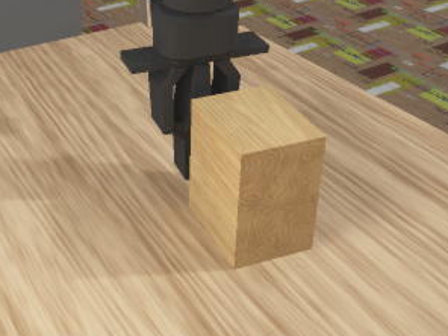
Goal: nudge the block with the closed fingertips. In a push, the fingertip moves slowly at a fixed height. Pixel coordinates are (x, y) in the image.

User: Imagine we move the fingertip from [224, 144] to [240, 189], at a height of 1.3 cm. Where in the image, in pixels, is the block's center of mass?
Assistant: [251, 173]

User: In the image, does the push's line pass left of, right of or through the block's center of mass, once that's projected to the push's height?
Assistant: Through it

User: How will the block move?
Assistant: It slides along with almost no turn.
